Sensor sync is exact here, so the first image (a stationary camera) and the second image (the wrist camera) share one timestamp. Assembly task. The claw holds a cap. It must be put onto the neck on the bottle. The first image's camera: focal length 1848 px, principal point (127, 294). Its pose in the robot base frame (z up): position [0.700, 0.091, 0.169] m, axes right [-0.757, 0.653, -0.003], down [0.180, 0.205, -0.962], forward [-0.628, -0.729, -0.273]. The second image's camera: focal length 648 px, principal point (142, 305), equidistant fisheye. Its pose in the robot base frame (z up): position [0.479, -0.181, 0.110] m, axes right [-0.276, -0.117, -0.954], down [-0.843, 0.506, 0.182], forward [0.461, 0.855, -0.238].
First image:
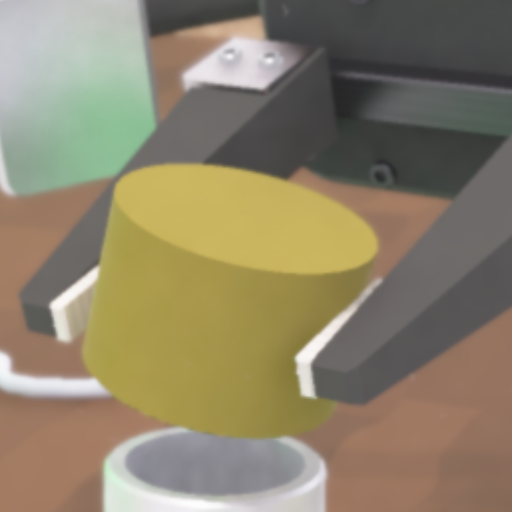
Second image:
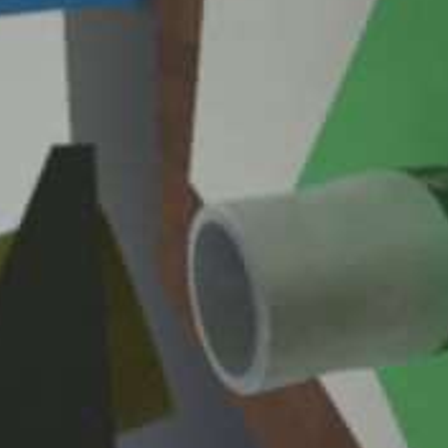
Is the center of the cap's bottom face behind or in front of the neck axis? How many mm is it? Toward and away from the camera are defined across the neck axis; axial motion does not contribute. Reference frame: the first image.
In front, 2 mm
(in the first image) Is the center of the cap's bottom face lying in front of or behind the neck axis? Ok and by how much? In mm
In front, 2 mm
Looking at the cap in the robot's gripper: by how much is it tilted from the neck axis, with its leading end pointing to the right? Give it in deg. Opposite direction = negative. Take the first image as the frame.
-11
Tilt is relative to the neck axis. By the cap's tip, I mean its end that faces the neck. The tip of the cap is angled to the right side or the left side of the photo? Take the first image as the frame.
It is angled to the left side.
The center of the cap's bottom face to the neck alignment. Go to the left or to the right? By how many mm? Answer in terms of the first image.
Right, 1 mm
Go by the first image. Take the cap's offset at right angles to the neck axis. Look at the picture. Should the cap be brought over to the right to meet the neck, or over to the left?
right
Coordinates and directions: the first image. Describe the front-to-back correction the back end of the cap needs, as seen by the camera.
Leaning away from the camera
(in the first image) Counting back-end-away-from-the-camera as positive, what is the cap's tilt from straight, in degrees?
-8 degrees
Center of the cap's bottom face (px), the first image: (209, 374)
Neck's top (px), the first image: (214, 461)
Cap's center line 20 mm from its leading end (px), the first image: (238, 247)
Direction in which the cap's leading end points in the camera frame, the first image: [-0.19, 0.90, 0.40]
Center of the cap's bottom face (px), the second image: (135, 307)
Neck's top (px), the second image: (221, 300)
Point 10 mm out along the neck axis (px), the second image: (164, 311)
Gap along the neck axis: 14 mm
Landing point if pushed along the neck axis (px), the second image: (215, 292)
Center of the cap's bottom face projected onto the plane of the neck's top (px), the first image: (208, 467)
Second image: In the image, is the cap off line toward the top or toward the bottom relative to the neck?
Toward the top
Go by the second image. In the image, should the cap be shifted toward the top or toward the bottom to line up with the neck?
Toward the bottom
